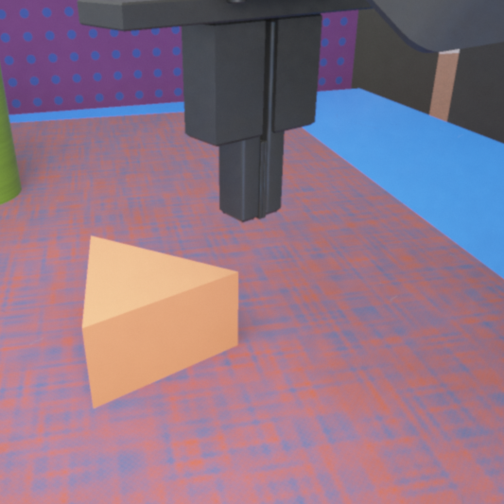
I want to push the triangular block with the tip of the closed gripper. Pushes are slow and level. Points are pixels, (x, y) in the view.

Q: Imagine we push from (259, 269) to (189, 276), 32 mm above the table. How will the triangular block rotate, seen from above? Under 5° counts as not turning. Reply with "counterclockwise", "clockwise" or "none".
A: clockwise
